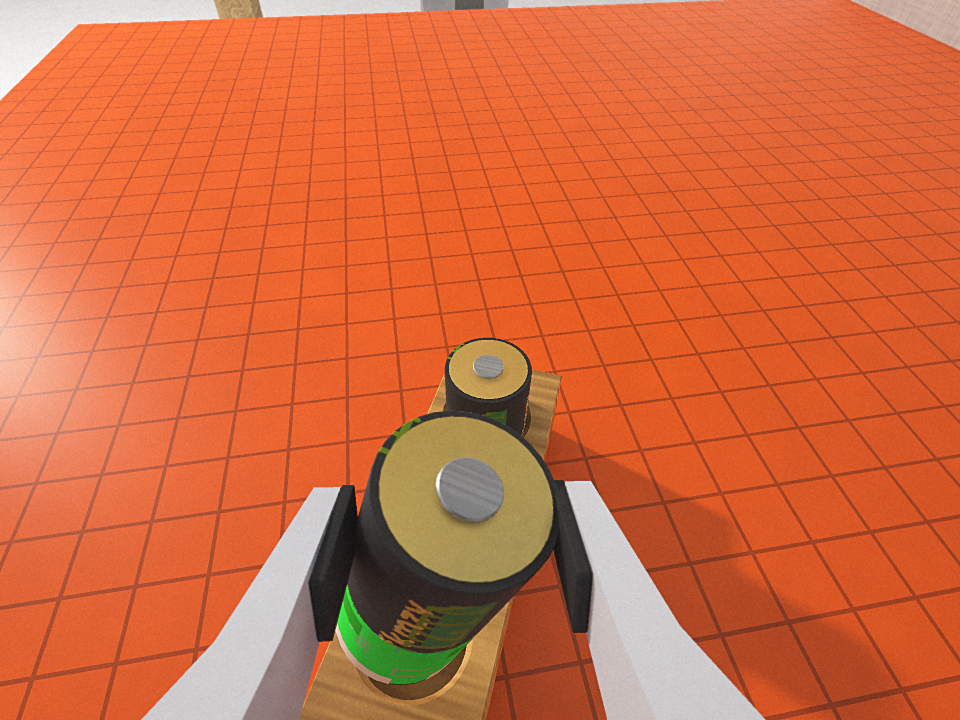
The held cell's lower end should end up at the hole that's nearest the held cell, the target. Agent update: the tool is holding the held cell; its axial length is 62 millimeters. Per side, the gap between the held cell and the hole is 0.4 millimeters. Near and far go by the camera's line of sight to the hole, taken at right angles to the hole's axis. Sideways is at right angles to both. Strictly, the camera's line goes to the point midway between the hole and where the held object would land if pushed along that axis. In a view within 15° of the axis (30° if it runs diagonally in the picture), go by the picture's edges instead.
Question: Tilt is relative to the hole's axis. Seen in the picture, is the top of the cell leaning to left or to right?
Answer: right
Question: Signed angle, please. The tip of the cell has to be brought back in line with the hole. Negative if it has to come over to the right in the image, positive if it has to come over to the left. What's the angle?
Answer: -15°
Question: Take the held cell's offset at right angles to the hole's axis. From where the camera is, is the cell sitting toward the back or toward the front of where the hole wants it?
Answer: front
